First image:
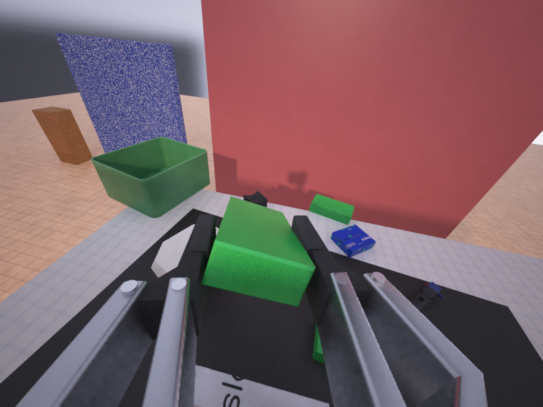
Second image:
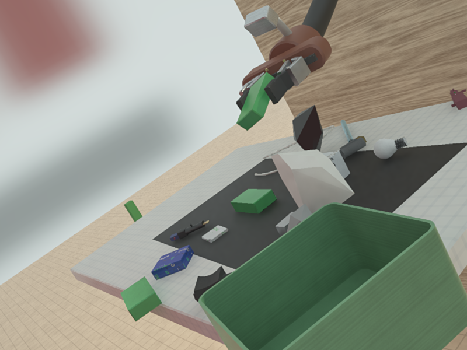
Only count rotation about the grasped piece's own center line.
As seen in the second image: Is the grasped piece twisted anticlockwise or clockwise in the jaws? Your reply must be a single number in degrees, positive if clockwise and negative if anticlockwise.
-16
